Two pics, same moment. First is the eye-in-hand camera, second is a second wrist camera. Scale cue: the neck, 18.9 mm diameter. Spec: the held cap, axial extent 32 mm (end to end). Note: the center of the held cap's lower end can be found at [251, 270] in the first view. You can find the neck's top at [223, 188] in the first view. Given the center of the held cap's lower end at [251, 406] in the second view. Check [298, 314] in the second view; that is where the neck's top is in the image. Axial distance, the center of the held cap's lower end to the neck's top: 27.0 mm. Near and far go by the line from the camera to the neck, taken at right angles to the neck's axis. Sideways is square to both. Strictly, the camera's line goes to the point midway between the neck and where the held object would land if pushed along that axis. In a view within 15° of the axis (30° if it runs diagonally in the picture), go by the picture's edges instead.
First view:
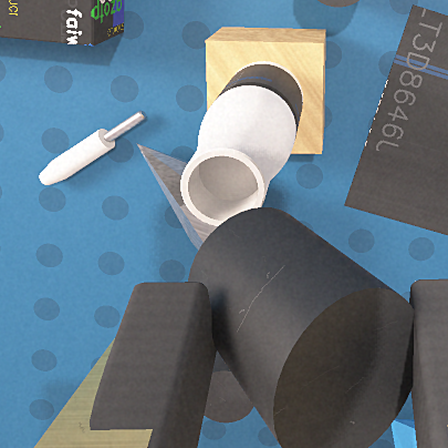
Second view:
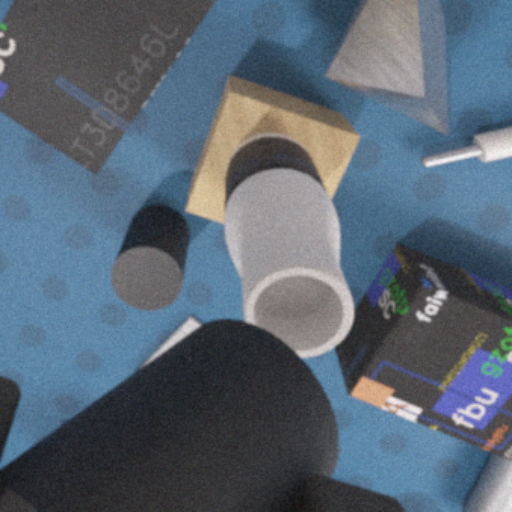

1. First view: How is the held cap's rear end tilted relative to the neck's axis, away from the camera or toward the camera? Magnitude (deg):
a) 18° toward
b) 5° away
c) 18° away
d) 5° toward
a
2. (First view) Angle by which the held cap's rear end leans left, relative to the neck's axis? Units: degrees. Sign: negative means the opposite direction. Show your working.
Leading end at [251, 270]
30 mm back along its center line: [345, 368]
If it were straight, that would be at [212, 417]
The difference has a component of 113.7 px right
At about 7.84 px/mm, that's 113.7 / 7.84 = 14.5 mm
Its rear end leans asin(14.5 / 30) = 29° that way, so its leading end points left
Answer: -29
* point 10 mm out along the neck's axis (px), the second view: [306, 352]
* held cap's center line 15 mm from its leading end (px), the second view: [175, 485]
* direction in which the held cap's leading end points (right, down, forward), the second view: [0.61, -0.17, 0.77]
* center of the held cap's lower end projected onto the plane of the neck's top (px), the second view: [245, 285]
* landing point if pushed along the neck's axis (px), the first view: [271, 198]
